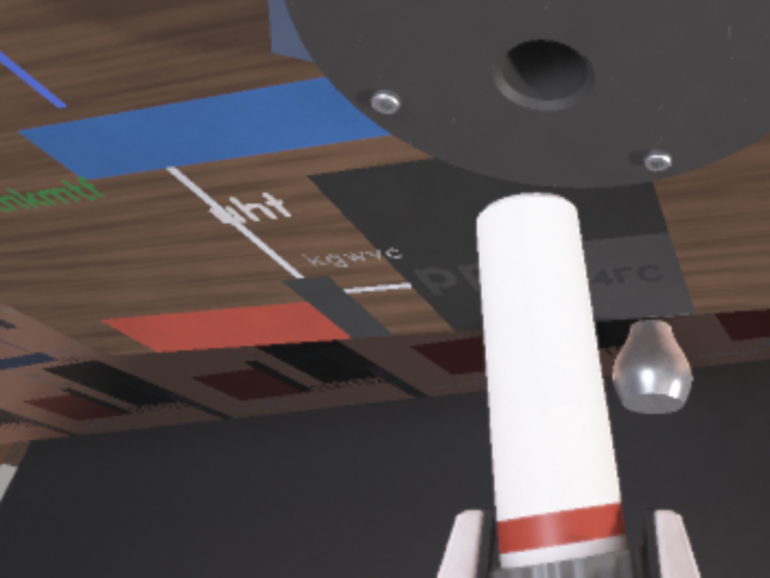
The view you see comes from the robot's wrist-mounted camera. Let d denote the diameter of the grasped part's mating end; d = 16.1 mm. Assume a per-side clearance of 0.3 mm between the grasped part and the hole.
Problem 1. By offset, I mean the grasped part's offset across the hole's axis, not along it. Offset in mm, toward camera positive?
1.2 mm
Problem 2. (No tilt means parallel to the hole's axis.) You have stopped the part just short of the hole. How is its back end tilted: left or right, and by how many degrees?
Right, 12°
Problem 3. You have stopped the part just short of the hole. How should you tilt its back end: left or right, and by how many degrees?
Left, 12°
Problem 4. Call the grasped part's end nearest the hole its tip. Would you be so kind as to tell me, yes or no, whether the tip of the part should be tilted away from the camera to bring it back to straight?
Yes
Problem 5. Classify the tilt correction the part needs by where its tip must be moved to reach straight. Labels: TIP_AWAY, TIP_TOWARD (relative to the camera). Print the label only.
TIP_AWAY
